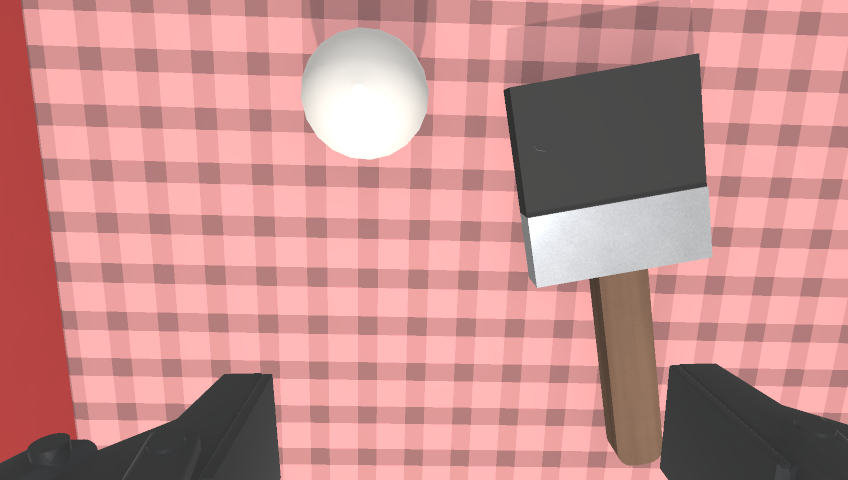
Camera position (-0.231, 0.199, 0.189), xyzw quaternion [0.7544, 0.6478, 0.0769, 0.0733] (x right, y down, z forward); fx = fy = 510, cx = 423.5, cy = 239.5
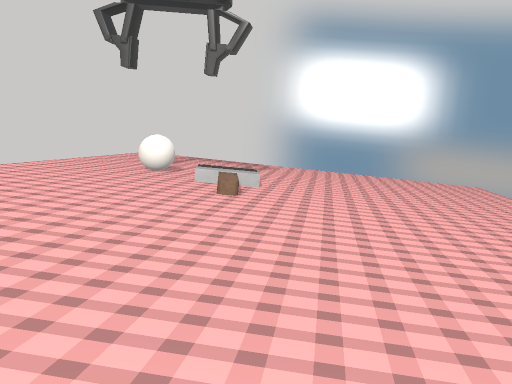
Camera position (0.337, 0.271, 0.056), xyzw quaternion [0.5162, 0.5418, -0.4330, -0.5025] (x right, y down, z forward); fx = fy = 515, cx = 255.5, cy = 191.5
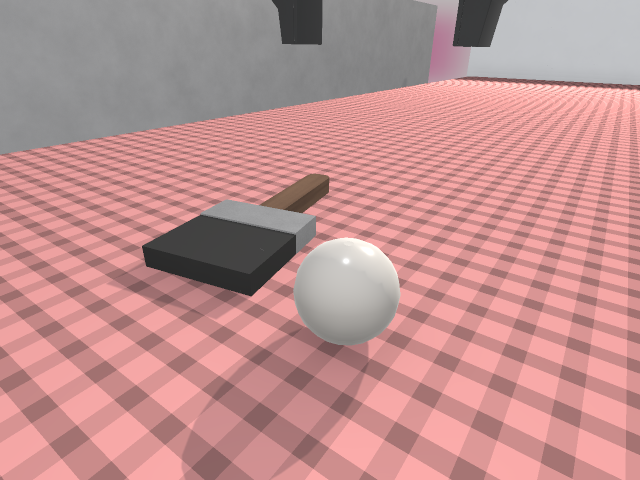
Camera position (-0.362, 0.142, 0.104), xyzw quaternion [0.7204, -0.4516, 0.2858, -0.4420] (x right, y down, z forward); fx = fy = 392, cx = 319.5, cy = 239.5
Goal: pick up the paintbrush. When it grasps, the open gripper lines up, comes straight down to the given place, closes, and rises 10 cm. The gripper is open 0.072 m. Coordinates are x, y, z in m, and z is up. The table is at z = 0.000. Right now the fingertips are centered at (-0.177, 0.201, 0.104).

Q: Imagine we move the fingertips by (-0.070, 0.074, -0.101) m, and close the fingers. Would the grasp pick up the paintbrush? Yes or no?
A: No

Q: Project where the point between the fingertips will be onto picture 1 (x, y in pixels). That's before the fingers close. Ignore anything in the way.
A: (624, 49)

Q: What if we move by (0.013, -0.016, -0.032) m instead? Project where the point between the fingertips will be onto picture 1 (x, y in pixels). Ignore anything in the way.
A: (399, 407)
